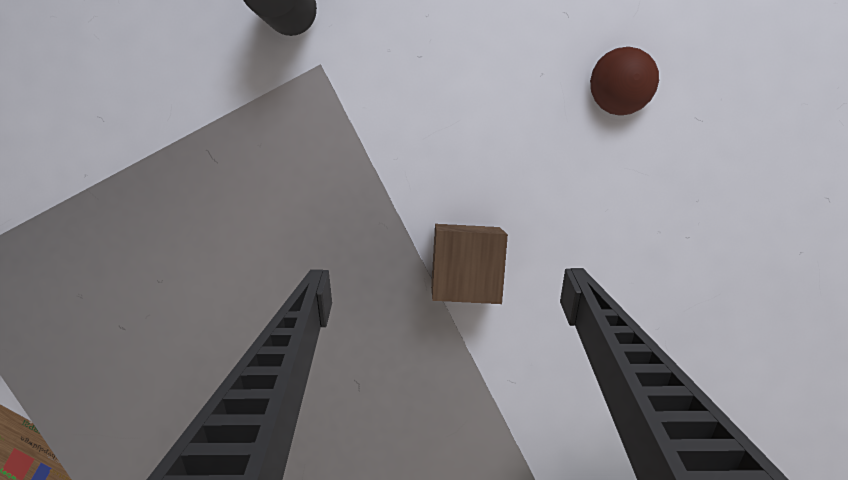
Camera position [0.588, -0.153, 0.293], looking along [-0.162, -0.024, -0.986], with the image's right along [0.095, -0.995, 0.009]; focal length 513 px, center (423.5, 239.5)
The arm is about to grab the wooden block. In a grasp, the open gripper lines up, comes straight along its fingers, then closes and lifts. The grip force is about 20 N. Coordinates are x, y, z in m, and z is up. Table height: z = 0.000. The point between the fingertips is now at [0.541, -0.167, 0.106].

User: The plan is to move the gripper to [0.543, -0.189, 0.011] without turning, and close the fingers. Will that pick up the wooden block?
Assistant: Yes.

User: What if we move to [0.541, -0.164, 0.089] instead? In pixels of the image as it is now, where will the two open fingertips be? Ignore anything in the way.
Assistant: [330, 275] and [543, 274]

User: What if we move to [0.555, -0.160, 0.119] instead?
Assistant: [305, 254] and [558, 253]

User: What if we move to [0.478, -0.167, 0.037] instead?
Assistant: [345, 369] and [509, 368]

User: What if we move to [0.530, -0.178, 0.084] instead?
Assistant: [363, 301] and [569, 300]

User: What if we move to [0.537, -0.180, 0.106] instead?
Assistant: [363, 298] and [593, 297]

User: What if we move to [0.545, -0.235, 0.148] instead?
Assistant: [535, 328] and [827, 327]

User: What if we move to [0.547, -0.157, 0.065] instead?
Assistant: [323, 249] and [516, 248]

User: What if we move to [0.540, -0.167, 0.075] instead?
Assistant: [342, 271] and [542, 270]
